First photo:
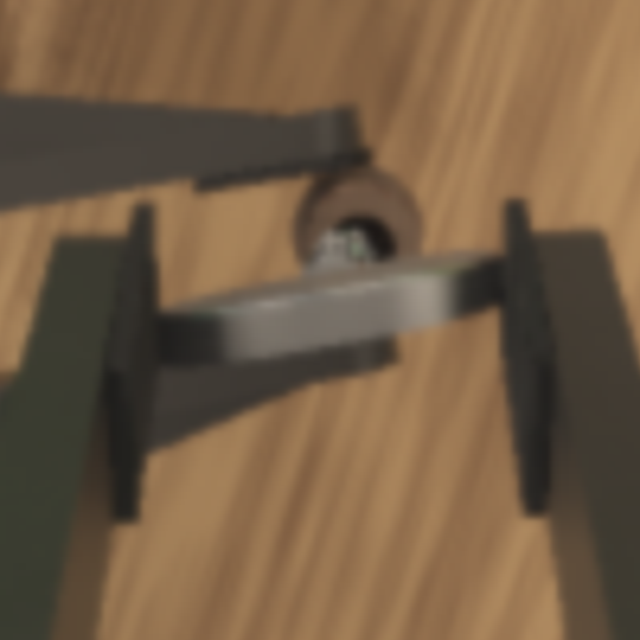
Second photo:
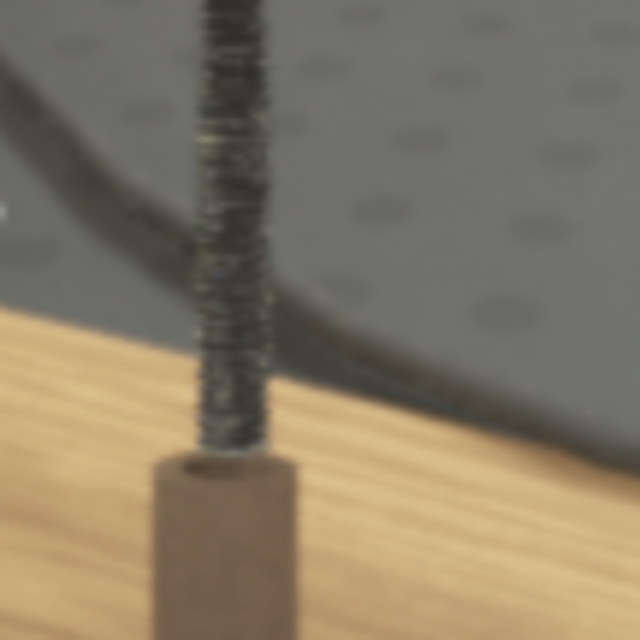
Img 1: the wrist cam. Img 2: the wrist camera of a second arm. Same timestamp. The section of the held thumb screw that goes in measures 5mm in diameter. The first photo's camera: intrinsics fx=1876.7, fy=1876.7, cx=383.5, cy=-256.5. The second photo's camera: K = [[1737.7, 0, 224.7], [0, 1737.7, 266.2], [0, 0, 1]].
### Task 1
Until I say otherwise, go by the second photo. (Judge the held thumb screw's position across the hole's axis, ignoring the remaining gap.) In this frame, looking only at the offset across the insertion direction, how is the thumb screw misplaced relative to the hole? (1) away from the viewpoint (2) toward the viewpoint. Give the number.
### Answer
2
